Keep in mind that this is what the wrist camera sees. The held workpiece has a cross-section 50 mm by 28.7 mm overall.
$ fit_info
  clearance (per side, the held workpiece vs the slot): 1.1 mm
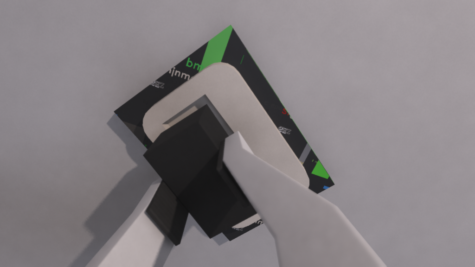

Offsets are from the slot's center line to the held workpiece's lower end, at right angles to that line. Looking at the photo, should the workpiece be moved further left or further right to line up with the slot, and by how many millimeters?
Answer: Further left, 1.4 mm
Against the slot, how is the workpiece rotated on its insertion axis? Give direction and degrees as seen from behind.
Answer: Clockwise 2.2°
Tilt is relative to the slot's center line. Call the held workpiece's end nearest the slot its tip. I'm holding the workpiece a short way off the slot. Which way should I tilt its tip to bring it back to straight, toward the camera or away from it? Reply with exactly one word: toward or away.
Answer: toward
